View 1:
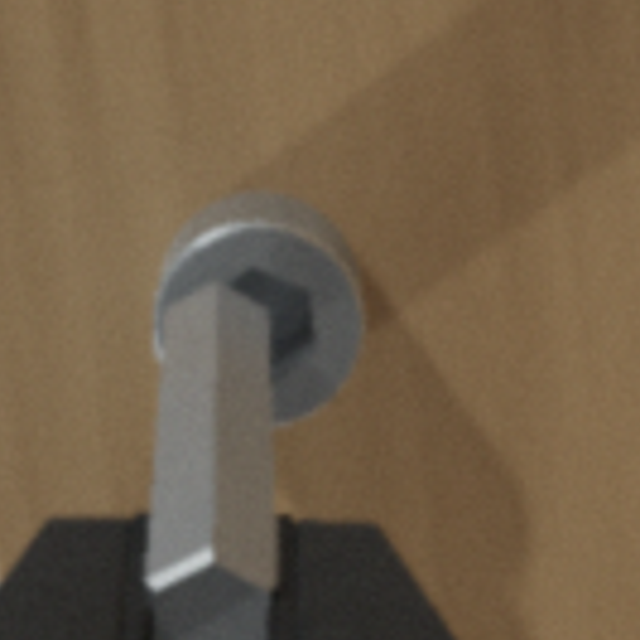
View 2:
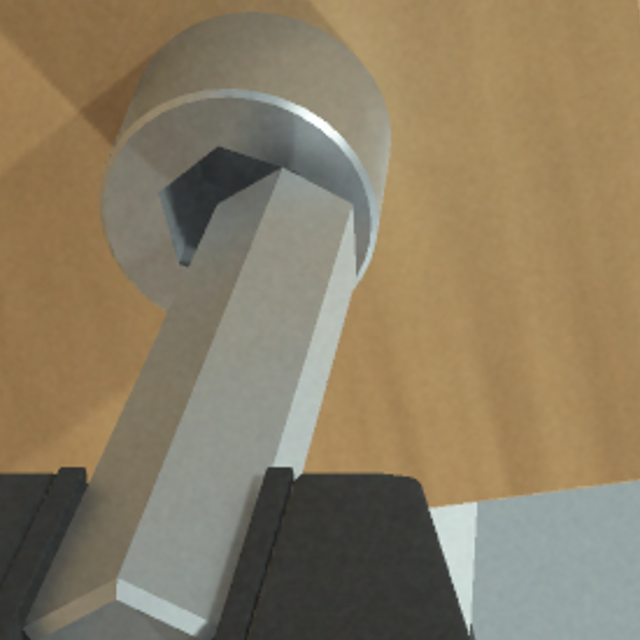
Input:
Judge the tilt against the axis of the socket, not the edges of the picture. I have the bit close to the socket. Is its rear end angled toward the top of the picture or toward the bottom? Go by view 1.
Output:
Bottom

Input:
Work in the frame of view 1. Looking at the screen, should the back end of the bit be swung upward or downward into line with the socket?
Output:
upward

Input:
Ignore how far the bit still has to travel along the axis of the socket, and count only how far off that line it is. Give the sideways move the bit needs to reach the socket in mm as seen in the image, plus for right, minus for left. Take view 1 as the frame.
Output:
+3.6 mm

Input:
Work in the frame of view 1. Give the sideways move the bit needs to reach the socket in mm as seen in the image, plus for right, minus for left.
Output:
+3.6 mm

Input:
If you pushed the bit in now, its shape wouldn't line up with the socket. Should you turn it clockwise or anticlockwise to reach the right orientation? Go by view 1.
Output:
Turn it anticlockwise.

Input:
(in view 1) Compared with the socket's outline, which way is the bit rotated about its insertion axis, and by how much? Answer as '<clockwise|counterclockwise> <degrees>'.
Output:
clockwise 9
